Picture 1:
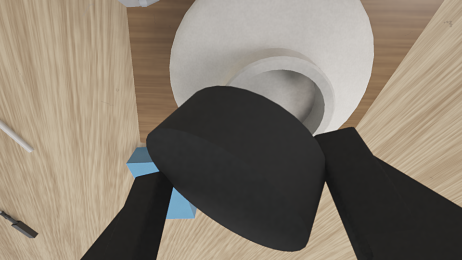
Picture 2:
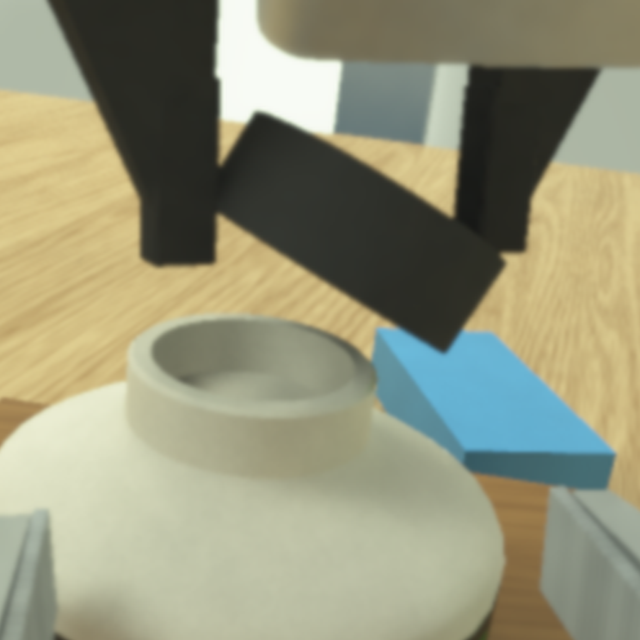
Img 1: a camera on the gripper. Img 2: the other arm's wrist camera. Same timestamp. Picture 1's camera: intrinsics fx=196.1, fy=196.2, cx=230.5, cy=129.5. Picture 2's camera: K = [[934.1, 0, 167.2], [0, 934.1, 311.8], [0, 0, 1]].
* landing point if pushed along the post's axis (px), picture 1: [244, 127]
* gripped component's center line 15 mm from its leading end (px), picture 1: [218, 193]
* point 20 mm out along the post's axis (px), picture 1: [285, 159]
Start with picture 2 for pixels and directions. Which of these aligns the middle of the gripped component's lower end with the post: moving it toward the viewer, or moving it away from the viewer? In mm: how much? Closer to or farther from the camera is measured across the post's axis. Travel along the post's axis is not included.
toward, 5.9 mm
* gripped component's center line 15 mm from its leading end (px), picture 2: [373, 193]
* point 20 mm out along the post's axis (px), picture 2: [264, 231]
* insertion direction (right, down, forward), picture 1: [0.04, -0.58, 0.81]
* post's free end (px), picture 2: [252, 356]
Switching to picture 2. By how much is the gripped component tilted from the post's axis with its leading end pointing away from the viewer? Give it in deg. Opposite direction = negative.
-16
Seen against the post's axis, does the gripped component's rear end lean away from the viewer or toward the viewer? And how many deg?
away, 16°
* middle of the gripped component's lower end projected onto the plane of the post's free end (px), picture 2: [310, 348]
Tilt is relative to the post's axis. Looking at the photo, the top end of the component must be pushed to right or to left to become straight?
left
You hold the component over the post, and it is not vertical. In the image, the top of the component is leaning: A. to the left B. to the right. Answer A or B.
B
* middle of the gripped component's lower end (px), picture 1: [245, 151]
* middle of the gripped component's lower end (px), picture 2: [319, 276]
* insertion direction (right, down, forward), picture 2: [-0.06, 0.93, 0.35]
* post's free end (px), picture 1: [274, 116]
